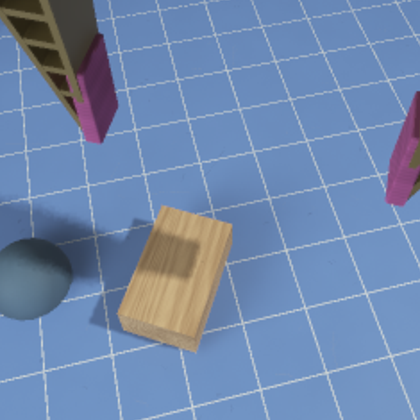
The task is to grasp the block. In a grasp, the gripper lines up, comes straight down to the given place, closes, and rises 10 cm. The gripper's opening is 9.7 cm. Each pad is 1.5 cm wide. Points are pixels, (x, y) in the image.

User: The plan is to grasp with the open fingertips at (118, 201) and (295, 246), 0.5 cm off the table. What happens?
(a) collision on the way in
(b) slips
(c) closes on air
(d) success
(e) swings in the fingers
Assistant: d
